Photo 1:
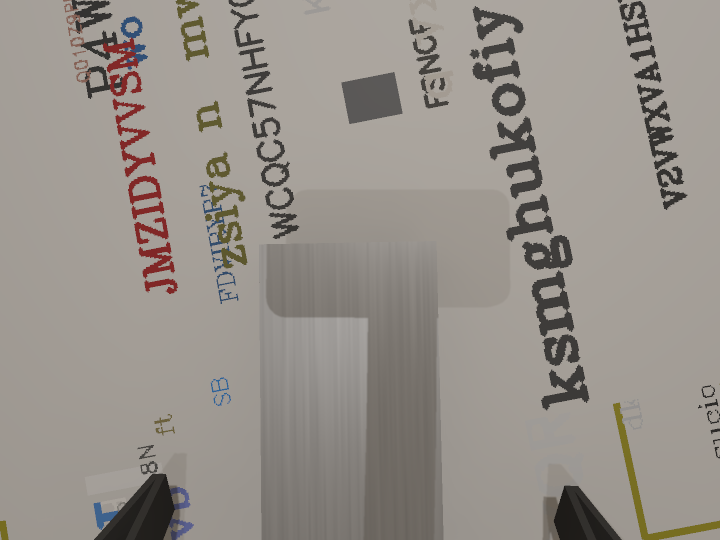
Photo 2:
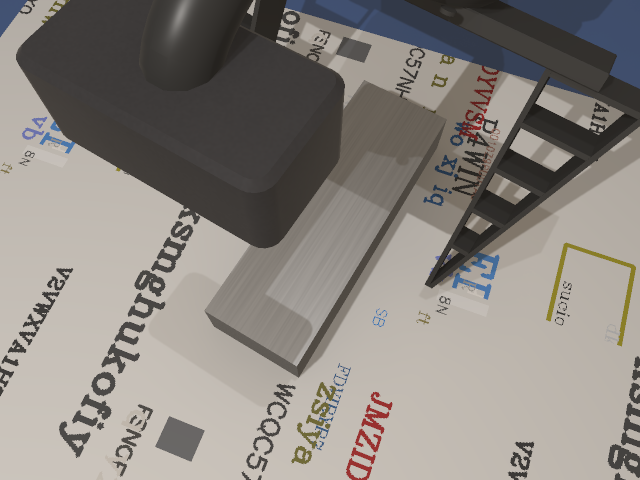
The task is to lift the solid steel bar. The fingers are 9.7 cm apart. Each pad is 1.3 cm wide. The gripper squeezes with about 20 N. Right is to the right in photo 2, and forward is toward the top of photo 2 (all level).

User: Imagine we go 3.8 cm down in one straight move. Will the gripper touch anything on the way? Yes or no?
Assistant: Yes
